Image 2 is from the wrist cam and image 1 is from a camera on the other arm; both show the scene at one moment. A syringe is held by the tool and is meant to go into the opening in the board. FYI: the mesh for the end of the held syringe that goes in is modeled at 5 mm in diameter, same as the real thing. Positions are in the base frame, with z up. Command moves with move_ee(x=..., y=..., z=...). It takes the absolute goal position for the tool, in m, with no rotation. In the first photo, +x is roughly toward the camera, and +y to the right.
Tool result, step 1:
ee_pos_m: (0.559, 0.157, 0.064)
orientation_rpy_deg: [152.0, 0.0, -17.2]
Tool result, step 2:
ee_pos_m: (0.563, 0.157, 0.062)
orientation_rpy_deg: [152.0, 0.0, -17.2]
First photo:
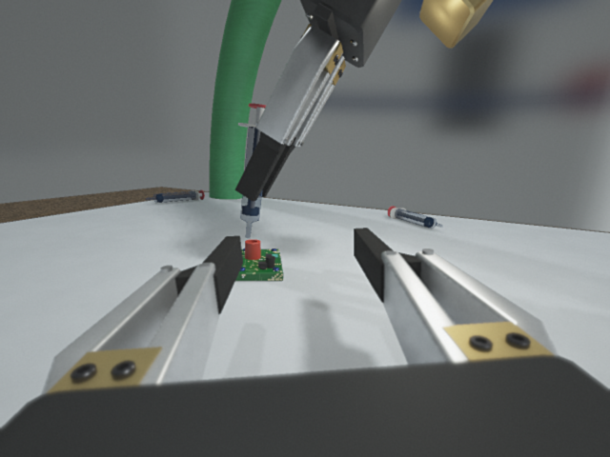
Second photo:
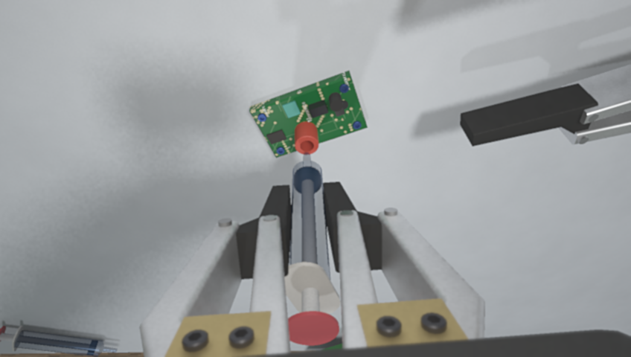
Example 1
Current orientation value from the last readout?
[152.0, 0.0, -17.2]

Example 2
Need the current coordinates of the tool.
(0.563, 0.157, 0.062)

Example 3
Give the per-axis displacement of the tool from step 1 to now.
(0.004, 0.000, -0.002)
